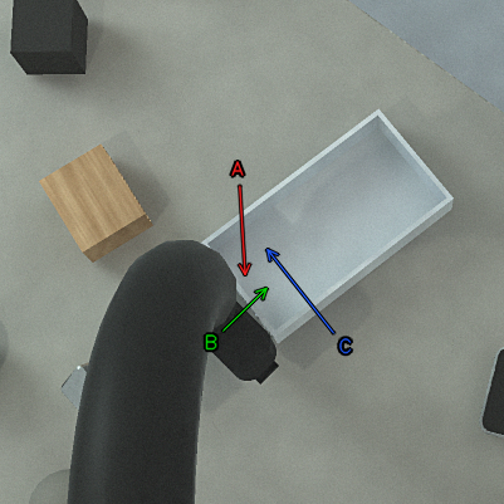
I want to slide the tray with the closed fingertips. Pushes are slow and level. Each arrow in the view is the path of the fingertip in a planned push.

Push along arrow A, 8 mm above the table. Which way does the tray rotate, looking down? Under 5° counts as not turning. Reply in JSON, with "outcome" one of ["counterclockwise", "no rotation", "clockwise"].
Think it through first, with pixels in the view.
The push goes from (239, 186) to (245, 274).
In the view, it goes mostly down.
The center of mass is at (328, 227).
The push's line passes left of the center of mass.
Pushing down, left of the center of mass, turns it counterclockwise.
Answer: {"outcome": "counterclockwise"}
